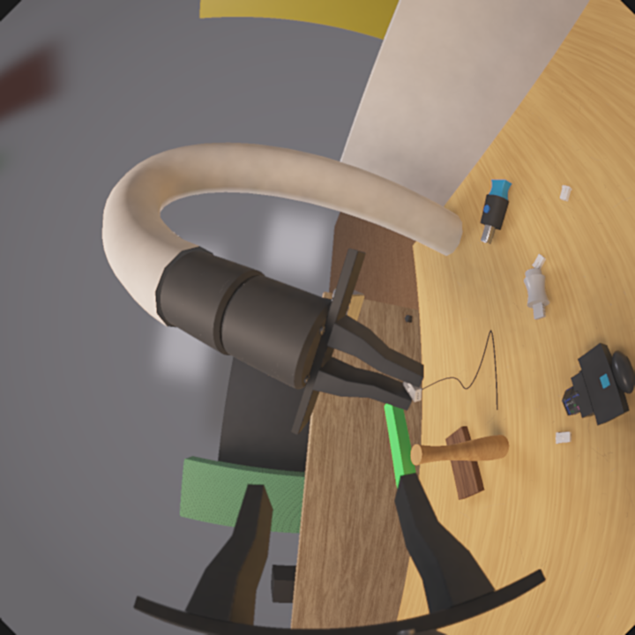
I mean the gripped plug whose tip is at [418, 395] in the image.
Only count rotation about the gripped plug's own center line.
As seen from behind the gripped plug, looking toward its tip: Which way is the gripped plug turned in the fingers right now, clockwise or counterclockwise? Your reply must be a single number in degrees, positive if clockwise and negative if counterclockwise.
+26

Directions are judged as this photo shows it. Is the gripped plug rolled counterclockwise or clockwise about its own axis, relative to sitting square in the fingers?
counterclockwise

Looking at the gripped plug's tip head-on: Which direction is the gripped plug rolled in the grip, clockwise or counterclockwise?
counterclockwise

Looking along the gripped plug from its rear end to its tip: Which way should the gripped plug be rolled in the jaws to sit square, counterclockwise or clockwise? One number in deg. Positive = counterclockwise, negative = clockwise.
+26
